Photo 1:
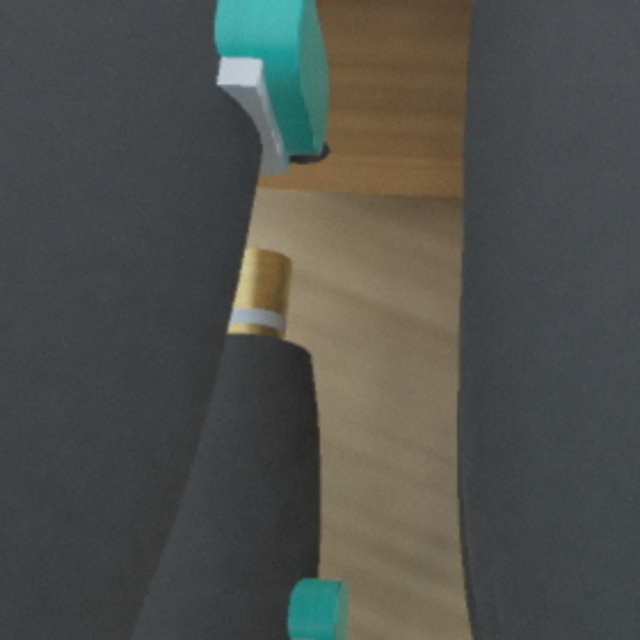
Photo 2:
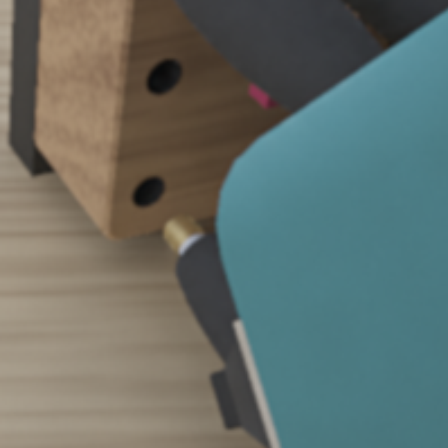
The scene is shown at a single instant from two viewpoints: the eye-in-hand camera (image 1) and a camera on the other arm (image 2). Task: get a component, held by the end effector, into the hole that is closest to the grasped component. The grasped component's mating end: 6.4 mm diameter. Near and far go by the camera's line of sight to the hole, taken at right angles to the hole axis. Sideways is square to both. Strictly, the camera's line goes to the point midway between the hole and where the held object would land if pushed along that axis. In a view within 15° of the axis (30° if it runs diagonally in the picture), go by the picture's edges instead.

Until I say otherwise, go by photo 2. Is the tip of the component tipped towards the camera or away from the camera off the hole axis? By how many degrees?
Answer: 0°
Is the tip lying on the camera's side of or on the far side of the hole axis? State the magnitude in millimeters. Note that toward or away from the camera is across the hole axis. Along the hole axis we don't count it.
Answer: Camera's side, 2.6 mm
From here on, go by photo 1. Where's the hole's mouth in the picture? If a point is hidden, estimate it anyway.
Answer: (295, 147)
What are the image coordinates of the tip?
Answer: (262, 260)
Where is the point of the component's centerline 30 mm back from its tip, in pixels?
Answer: (223, 560)
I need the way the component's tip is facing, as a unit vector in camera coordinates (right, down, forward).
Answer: [0.03, -0.92, 0.38]
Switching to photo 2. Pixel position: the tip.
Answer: (178, 228)
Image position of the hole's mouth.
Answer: (148, 192)
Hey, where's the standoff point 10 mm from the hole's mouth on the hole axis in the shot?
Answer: (172, 221)
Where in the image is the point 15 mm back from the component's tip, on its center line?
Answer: (217, 275)
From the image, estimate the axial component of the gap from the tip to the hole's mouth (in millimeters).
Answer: 14.5 mm
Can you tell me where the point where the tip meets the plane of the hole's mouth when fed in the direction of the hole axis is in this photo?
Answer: (142, 185)
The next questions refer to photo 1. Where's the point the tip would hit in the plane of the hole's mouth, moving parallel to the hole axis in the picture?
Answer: (278, 137)
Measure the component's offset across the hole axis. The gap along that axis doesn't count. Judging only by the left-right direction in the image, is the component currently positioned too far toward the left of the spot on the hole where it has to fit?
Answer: Yes
